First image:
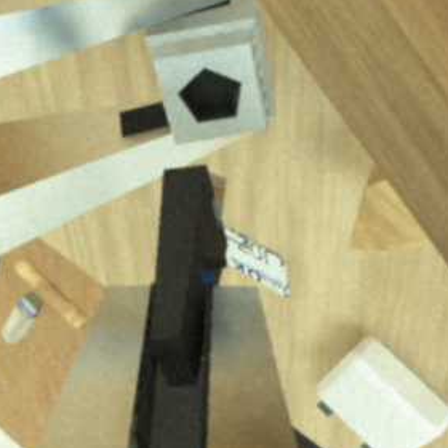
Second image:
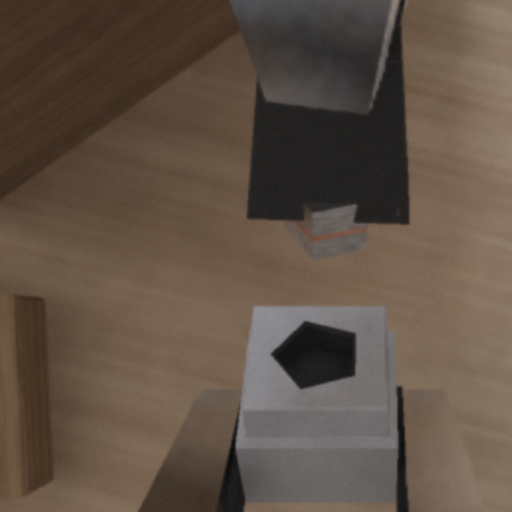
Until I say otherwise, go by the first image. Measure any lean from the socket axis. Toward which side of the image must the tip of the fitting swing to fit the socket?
Left
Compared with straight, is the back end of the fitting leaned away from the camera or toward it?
Away from the camera
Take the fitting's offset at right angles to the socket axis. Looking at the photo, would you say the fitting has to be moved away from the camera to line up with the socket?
No
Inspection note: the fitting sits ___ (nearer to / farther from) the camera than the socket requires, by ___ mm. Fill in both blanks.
Farther from, 3.2 mm
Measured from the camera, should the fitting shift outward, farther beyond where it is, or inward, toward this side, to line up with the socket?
Inward
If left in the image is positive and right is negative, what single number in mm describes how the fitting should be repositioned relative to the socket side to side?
-1.5 mm
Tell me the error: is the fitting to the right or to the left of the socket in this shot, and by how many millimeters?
To the left, 1.5 millimeters
